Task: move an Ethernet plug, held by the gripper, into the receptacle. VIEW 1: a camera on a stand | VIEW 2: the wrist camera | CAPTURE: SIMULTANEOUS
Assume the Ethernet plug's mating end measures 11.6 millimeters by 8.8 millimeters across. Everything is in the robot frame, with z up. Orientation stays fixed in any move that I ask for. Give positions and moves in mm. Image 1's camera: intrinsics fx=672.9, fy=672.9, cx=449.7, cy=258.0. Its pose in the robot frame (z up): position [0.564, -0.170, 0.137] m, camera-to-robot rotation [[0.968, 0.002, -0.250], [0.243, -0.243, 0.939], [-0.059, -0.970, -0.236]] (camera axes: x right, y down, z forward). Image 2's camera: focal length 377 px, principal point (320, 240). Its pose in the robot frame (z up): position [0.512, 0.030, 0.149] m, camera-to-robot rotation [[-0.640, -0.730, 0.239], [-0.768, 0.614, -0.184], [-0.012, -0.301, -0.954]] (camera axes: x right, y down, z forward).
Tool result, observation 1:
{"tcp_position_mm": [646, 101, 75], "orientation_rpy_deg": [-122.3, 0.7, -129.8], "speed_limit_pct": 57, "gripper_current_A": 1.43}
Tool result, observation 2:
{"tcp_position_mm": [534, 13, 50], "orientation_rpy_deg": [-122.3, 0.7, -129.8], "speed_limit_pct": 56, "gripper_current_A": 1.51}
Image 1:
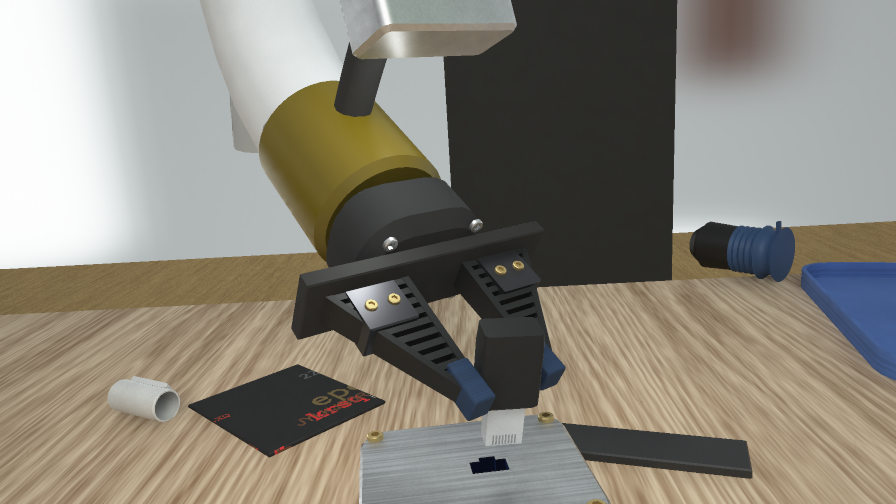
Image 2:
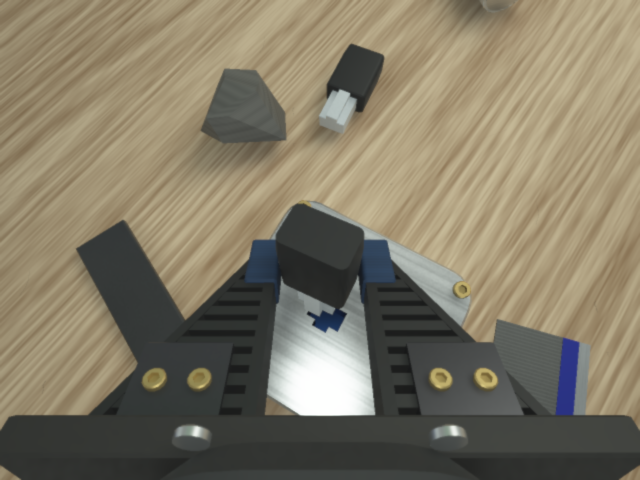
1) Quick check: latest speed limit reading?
56%
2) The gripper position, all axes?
[534, 13, 50]
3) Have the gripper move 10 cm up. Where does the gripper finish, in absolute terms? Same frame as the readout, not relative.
[534, 13, 150]
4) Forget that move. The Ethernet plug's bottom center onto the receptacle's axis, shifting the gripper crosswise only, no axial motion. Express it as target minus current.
[-4, 1, 0]
